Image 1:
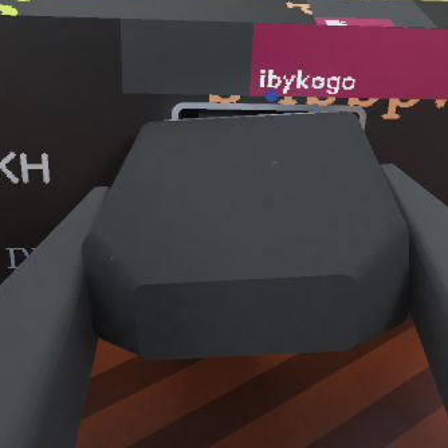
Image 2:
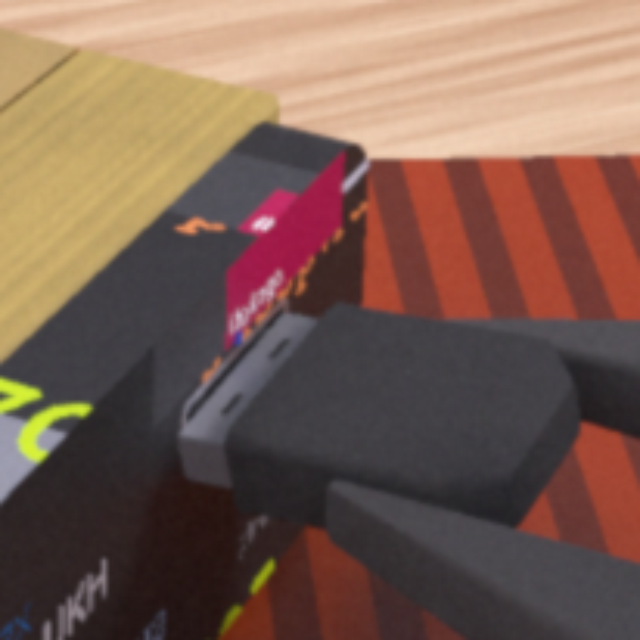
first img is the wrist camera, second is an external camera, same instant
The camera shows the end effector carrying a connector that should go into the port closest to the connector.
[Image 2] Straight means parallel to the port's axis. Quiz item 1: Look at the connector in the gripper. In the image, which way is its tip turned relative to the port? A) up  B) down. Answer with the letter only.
B
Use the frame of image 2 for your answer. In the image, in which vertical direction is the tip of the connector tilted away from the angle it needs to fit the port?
Down
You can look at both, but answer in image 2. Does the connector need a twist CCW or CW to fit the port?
It needs a 6° twist CW.
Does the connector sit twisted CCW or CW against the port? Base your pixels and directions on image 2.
It sits twisted 6° CCW.
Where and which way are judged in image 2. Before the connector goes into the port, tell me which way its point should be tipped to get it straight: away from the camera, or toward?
Toward
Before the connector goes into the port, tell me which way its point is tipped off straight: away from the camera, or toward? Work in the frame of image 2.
Away
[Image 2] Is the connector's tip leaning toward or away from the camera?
It's leaning away from the camera.
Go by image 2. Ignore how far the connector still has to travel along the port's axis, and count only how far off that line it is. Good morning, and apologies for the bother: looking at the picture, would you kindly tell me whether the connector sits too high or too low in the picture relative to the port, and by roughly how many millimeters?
Too low, by 2.0 mm
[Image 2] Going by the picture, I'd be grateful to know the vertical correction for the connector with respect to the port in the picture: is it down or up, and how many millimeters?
Up, 2.0 mm
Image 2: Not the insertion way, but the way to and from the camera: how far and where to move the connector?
2.3 mm farther from the camera
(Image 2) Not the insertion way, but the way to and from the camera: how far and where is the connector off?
2.3 mm too close to the camera
